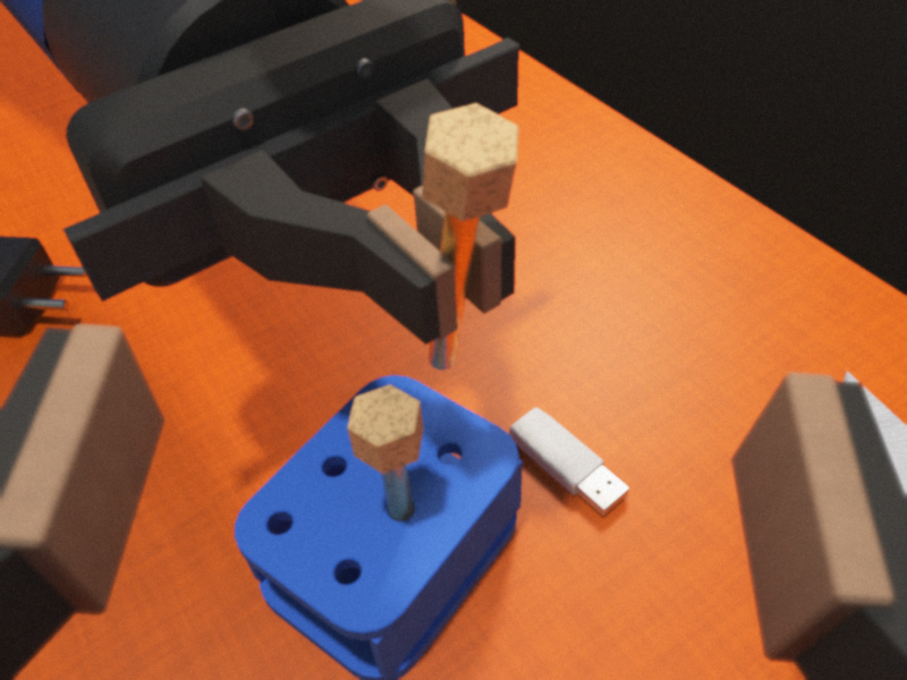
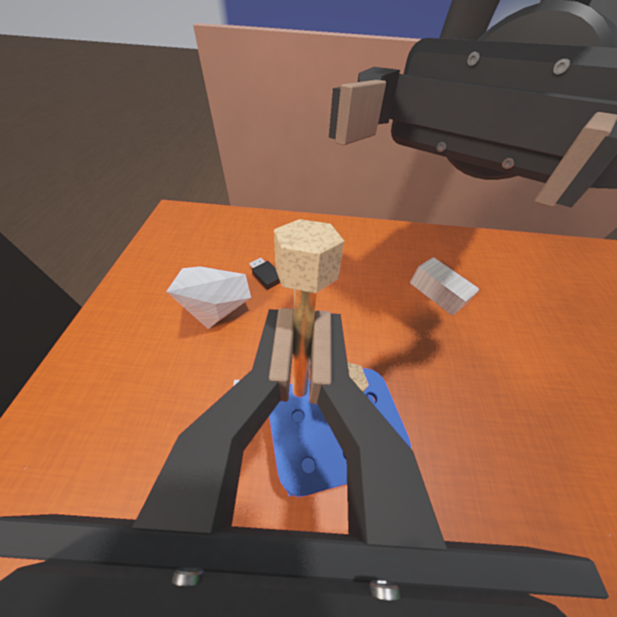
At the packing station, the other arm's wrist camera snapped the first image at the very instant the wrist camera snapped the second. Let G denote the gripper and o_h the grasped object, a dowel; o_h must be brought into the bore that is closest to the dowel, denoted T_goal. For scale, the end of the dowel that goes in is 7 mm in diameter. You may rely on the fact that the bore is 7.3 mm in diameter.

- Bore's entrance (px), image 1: [449, 453]
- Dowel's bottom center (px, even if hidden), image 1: [441, 360]
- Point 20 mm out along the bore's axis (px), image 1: [446, 412]
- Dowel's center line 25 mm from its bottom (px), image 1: [449, 303]
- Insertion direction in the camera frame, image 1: [0.04, 0.67, 0.74]
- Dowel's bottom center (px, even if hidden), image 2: [300, 390]
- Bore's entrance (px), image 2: [298, 415]
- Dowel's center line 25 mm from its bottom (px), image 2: [302, 356]
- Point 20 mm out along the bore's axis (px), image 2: [299, 405]
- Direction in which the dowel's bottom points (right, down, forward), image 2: [-0.04, 0.74, 0.67]
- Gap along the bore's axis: 42 mm
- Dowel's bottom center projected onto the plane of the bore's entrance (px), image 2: [298, 415]
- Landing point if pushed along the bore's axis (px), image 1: [449, 453]

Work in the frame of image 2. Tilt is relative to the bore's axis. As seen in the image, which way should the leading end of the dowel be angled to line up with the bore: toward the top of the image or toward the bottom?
top

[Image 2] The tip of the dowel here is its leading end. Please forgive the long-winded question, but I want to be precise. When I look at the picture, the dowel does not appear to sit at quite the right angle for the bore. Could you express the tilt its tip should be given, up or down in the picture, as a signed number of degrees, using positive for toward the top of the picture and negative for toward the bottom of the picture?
+12°

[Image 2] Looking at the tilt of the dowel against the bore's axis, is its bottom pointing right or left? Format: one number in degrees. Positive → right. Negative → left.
0

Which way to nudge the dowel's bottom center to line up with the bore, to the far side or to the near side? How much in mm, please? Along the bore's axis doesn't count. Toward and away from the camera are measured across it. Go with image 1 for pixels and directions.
0 mm
